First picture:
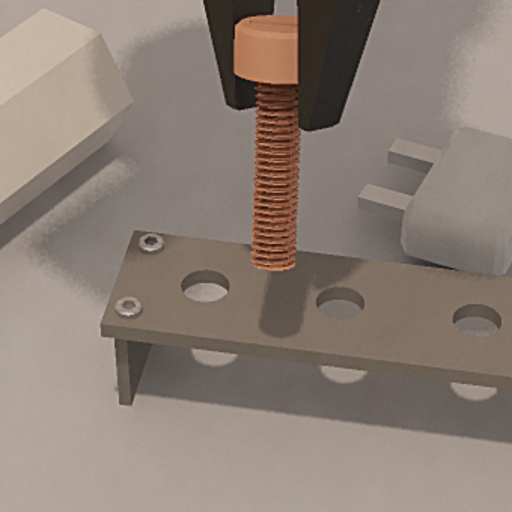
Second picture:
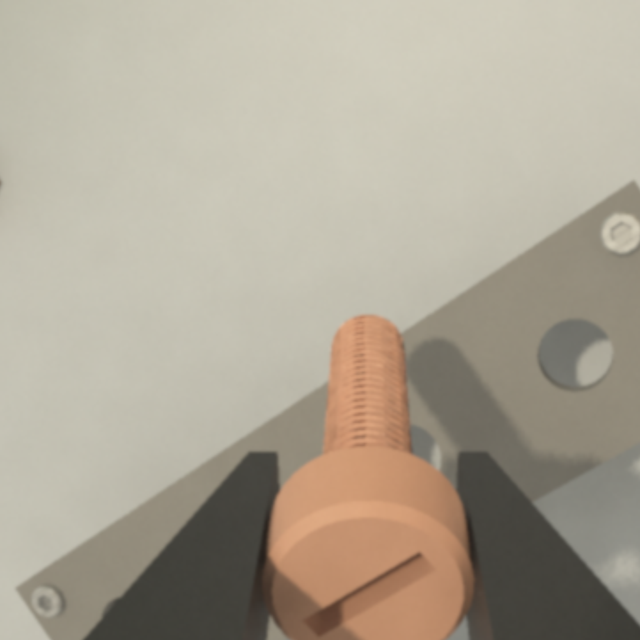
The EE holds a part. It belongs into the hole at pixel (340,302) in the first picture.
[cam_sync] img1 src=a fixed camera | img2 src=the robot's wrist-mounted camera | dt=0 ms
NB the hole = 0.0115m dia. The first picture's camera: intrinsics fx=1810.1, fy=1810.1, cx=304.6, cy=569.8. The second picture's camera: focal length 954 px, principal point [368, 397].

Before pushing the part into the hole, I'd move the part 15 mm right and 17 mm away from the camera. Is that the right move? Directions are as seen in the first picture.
No. Swing the part's tail end 21° towards the camera, pivoting on its tip. Then make that move, and push it straight in.
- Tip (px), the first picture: [273, 264]
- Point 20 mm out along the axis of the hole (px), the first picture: [343, 235]
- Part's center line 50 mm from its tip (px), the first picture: [281, 28]
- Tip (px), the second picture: [368, 346]
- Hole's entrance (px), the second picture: [406, 457]
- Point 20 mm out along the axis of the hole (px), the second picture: [378, 495]
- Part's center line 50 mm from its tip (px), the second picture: [368, 589]
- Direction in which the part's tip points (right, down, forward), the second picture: [0.00, -0.48, 0.88]
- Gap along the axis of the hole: 25 mm
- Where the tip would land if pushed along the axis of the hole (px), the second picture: [406, 320]
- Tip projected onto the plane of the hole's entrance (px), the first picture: [272, 350]
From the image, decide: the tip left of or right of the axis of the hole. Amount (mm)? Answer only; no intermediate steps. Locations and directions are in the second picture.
0 mm
